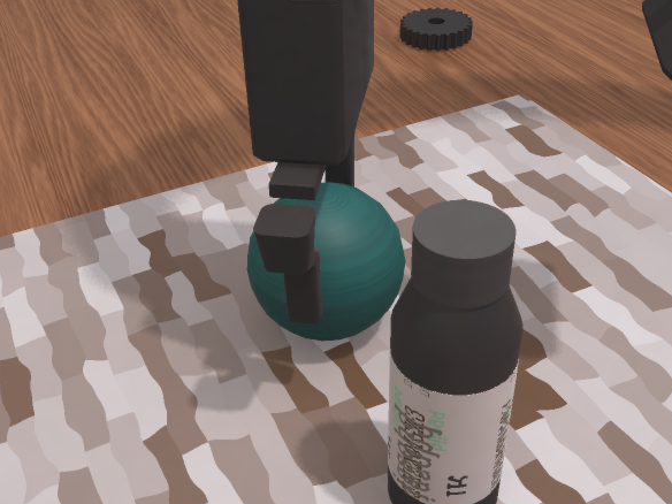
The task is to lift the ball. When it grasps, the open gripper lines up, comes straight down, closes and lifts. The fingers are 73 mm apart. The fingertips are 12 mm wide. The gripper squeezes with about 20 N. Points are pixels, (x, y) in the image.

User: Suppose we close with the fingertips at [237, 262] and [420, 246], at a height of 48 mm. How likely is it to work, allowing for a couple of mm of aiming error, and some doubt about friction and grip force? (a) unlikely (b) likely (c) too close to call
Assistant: c
